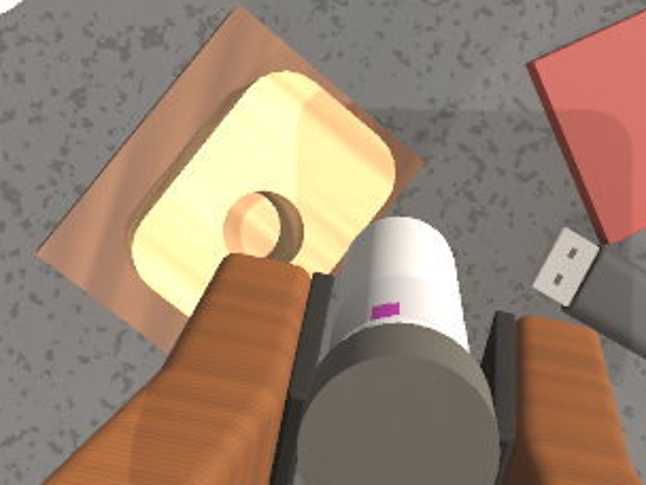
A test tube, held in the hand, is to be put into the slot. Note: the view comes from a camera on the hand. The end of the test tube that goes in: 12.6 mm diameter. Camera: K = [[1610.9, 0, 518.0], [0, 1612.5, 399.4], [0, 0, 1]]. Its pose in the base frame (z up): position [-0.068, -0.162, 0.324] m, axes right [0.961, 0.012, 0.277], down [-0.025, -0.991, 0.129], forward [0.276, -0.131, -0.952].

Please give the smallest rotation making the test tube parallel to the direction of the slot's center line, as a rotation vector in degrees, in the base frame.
[-9, 12, 0]
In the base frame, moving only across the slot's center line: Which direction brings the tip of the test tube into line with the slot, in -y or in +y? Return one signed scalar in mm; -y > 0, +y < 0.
-1.8
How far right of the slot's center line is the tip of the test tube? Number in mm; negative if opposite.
4.8
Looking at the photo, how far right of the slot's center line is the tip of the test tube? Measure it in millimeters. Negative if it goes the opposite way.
4.8
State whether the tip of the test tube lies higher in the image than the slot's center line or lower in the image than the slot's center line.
lower
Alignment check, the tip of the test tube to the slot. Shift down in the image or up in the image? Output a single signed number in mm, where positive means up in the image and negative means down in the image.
1.9
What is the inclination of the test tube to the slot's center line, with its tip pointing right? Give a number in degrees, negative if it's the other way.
12
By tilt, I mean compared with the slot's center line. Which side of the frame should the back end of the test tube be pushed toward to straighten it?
Right
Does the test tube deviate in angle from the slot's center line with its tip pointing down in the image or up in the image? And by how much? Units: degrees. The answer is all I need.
9 deg up
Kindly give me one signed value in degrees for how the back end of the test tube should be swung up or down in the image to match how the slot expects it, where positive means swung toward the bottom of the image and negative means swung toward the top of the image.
-9°
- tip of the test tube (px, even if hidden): (399, 270)
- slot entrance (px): (263, 231)
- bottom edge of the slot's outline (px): (264, 272)
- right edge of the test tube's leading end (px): (449, 271)
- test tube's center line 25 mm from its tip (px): (399, 323)
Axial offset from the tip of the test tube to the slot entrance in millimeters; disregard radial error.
Can't tell exactly from nearly end-on: roughly 67 to 95 mm. A look from the side would help.
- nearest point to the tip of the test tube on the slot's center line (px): (357, 253)
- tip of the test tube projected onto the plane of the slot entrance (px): (293, 243)
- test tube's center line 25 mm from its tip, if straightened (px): (452, 283)
